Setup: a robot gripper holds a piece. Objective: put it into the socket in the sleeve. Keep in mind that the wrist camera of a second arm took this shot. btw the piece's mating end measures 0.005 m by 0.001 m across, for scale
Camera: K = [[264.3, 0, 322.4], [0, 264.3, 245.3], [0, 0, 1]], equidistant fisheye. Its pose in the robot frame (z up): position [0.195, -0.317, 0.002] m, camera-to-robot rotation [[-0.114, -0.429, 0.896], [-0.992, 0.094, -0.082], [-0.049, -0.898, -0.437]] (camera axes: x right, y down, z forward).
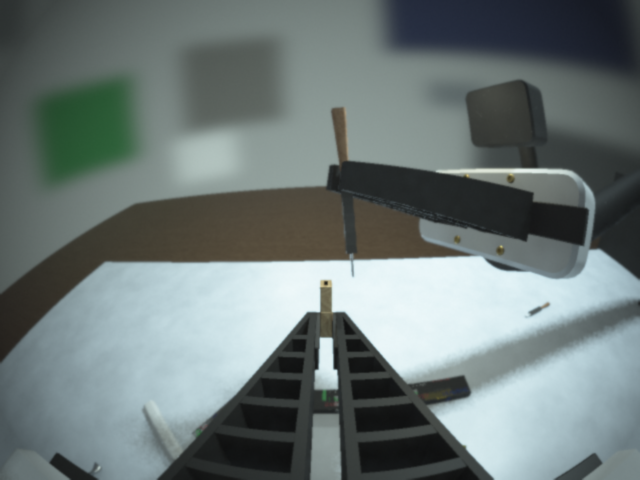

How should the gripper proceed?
Tilt the piece's tail end 5° right and 3° to the near side, pivoting on its tip. Shift the piece 11.1 mm left and 0.7 mm to the near side. Then push it straight in.
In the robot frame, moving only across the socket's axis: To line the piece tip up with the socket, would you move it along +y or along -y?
+y
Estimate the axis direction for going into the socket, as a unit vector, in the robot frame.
[-0.24, 0.07, -0.97]
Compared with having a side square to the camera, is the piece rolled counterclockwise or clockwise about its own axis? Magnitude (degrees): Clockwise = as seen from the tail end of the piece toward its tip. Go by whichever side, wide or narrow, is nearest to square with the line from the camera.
Hard to tell from this view: somewhere between 4° clockwise and 35° counterclockwise. A closer look or another angle would help.
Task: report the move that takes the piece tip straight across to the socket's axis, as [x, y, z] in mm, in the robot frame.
[1.2, 11.1, 0.5]
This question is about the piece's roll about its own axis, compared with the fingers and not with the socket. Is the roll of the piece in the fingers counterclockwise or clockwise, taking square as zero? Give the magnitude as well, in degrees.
Hard to tell from this view: probably between 42° clockwise and 3° clockwise. I'd look again from closer, or from another side.
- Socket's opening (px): (326, 283)
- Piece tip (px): (353, 275)
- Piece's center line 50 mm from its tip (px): (342, 153)
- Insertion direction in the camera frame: [0.01, 0.98, 0.20]
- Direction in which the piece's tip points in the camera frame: [0.09, 0.98, 0.15]
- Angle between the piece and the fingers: 102°
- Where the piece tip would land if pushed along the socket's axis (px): (352, 282)
